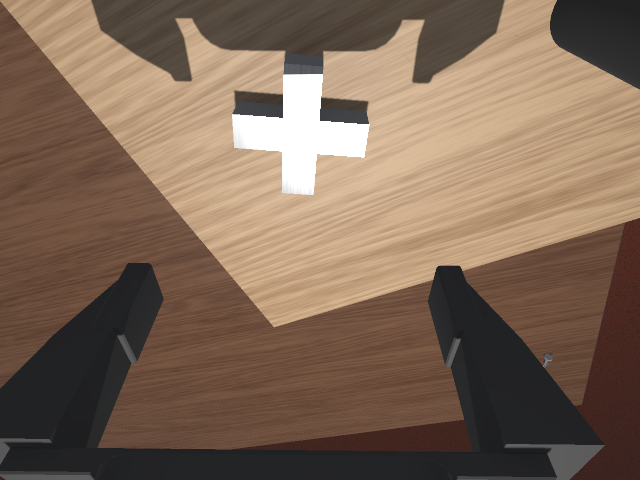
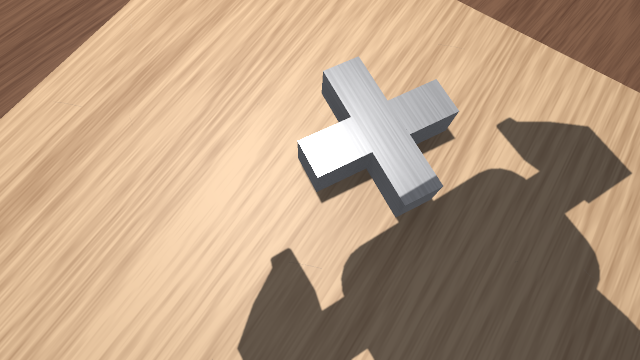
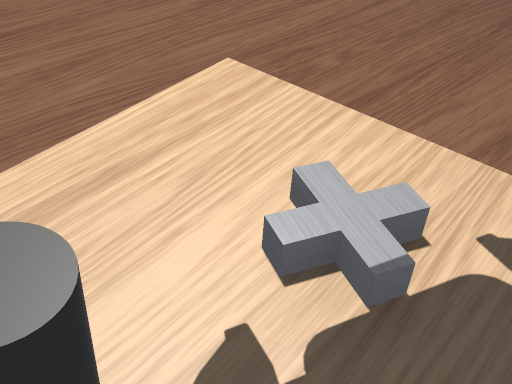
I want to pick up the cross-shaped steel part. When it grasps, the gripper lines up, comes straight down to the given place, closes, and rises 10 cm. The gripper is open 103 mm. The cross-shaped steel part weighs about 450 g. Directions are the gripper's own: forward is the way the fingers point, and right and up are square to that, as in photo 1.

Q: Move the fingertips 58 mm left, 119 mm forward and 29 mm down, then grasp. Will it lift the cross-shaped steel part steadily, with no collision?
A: No.

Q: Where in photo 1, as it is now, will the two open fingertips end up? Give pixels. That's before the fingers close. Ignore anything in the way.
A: (141, 184) and (297, 185)
